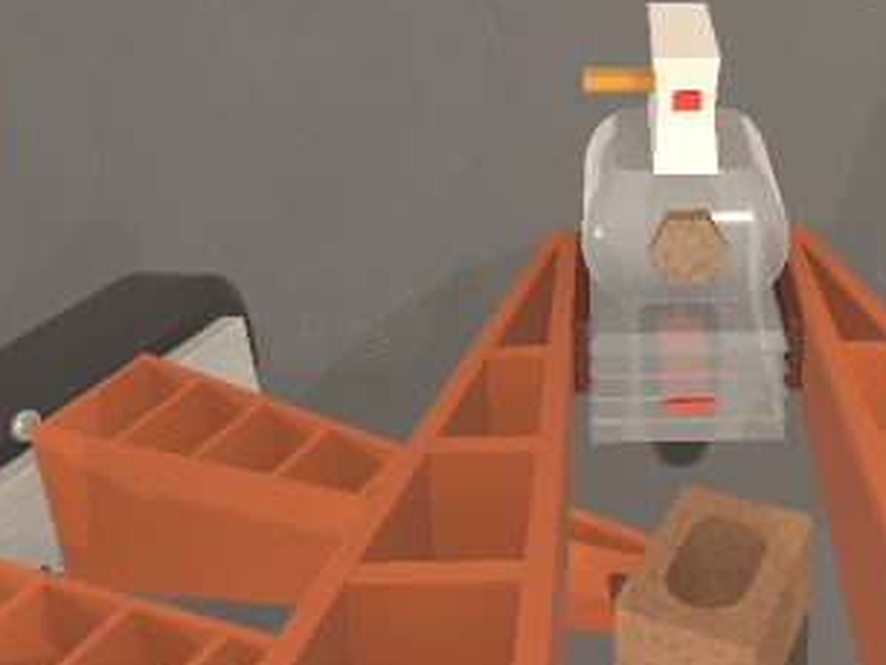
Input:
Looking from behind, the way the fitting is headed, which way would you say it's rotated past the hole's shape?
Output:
Counterclockwise.
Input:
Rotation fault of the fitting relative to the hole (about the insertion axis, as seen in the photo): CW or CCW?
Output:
CCW
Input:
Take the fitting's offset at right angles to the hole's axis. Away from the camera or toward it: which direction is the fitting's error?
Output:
Toward the camera.
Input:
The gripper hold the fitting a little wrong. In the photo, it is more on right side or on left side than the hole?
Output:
Left side
